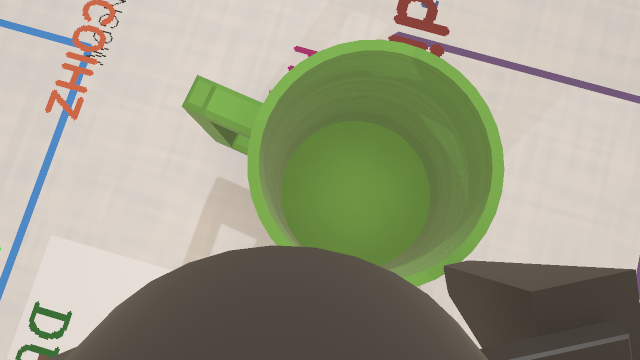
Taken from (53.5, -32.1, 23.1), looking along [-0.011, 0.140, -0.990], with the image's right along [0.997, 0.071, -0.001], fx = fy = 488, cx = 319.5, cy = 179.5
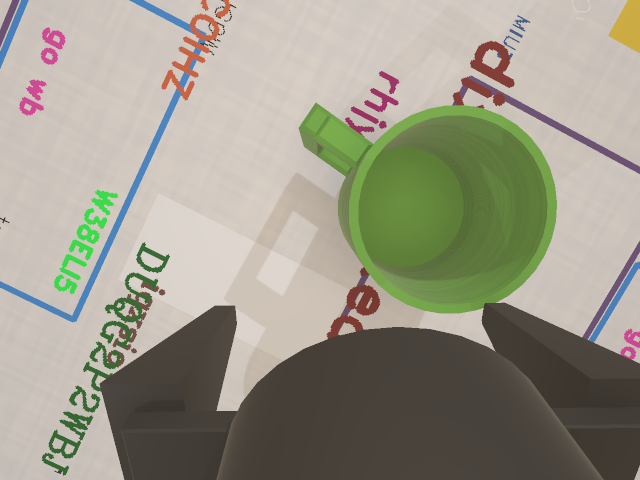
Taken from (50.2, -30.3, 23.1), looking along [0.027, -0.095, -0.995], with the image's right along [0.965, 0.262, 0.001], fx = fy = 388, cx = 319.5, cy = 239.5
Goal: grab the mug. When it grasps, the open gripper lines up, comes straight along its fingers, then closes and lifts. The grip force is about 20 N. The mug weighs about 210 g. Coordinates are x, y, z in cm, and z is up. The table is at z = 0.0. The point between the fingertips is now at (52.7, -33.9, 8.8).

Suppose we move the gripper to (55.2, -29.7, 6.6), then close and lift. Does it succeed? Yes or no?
Yes

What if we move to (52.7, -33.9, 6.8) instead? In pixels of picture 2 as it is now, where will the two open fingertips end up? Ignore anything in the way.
(245, 301) and (463, 299)

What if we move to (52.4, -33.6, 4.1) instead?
(251, 279) and (439, 277)

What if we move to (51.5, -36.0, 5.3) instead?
(217, 327) and (415, 325)

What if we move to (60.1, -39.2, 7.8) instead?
(381, 472) and (603, 470)
